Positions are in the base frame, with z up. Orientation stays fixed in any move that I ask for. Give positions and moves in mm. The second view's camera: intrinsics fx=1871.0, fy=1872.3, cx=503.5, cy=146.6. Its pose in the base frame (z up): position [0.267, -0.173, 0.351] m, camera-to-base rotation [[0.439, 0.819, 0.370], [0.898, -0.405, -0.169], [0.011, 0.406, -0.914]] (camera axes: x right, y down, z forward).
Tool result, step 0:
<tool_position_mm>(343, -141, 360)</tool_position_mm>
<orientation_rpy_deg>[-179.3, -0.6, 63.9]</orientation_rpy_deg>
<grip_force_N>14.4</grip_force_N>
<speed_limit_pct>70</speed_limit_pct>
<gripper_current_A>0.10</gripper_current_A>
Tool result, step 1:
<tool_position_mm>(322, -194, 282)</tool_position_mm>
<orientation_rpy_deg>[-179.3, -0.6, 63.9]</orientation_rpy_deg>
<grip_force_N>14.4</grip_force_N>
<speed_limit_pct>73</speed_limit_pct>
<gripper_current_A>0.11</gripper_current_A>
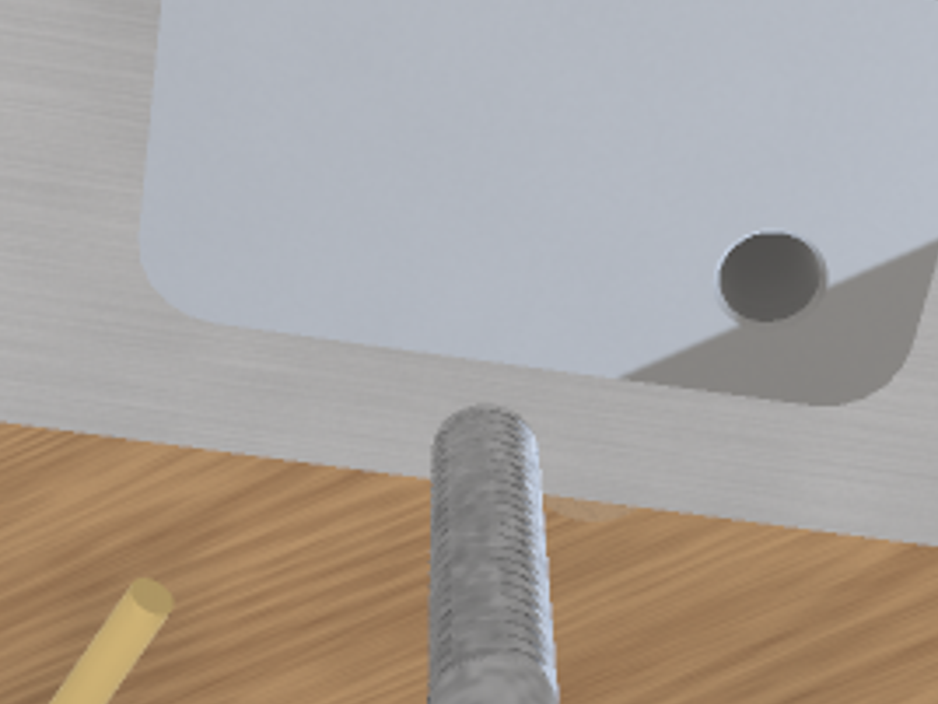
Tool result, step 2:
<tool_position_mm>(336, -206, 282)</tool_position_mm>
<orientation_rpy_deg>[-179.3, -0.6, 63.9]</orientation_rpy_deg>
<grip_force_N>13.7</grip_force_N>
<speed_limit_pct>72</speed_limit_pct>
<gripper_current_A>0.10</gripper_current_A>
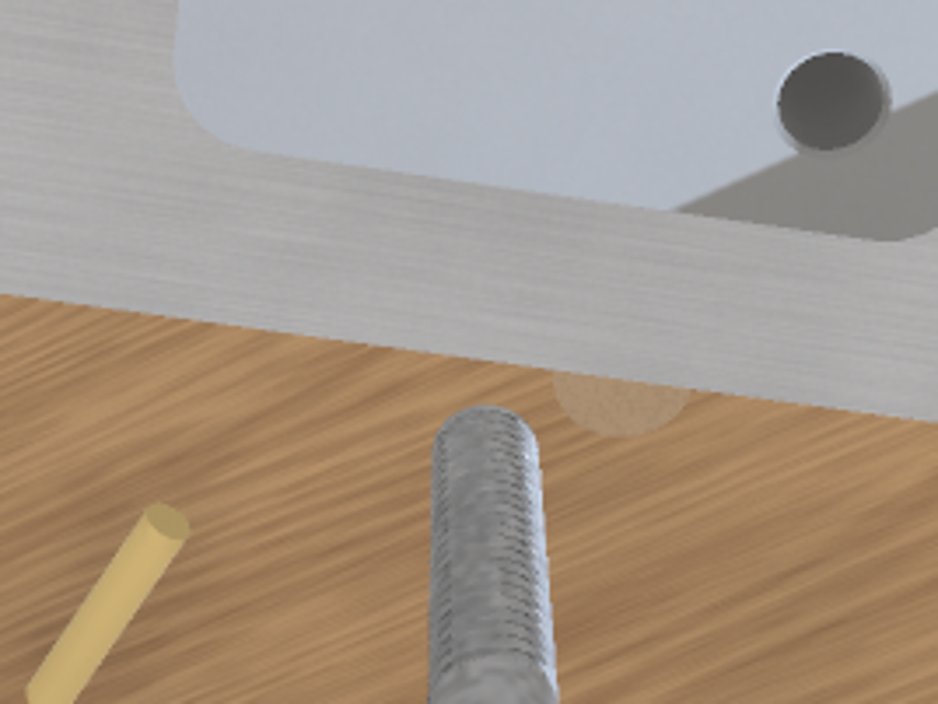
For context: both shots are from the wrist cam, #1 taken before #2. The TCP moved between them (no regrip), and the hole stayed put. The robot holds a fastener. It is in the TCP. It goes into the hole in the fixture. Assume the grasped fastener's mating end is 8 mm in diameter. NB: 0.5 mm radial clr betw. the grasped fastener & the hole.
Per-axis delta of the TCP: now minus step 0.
(-7, -65, -78)

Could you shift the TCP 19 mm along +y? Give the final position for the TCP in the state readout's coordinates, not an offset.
(336, -187, 282)
